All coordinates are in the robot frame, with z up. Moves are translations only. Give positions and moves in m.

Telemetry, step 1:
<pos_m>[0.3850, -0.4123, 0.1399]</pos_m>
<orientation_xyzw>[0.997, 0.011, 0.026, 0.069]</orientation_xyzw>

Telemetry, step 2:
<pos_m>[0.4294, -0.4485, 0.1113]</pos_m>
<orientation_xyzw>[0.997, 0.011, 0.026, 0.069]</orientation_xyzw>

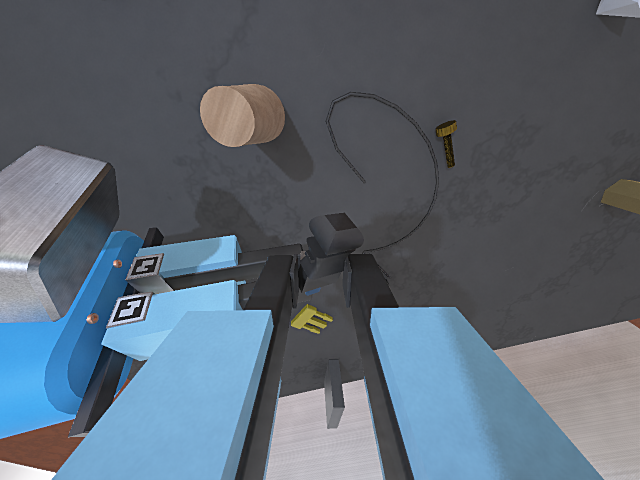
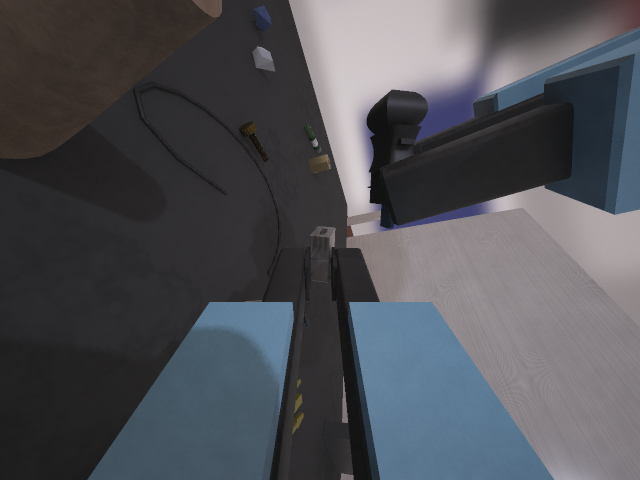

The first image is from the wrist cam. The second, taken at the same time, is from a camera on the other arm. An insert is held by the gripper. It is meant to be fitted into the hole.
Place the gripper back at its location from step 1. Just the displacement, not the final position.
[-0.0444, 0.0362, 0.0286]
